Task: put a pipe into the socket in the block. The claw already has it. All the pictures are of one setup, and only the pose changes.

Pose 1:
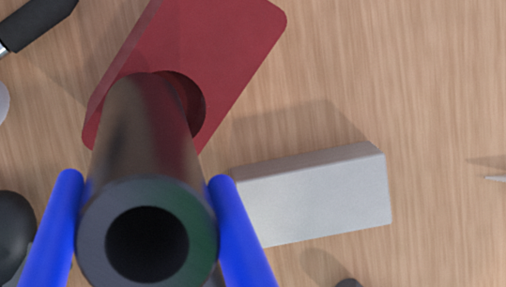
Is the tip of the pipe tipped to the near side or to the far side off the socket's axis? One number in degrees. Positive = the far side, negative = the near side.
3

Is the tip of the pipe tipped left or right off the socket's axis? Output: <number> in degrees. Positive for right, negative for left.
1

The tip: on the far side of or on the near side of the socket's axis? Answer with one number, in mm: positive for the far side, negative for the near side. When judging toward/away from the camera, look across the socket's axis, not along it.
-4.0

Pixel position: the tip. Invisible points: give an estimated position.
(142, 110)

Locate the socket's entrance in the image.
(164, 110)

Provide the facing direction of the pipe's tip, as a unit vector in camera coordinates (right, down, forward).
[0.02, -0.22, 0.98]

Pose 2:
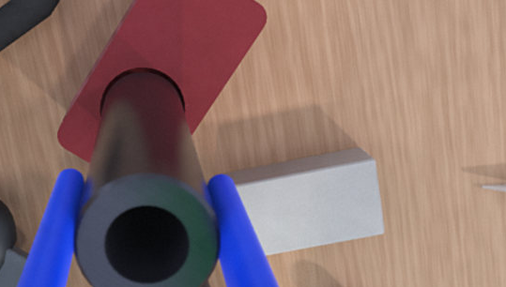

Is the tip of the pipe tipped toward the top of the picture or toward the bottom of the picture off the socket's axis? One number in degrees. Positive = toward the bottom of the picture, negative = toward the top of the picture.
0

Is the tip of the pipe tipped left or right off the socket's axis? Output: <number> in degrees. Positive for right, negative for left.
0

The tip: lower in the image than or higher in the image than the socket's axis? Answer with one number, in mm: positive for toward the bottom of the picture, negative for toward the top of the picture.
0.0

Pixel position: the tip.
(142, 110)

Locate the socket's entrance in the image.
(142, 109)

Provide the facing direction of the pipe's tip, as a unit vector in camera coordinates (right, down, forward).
[0.02, -0.22, 0.98]
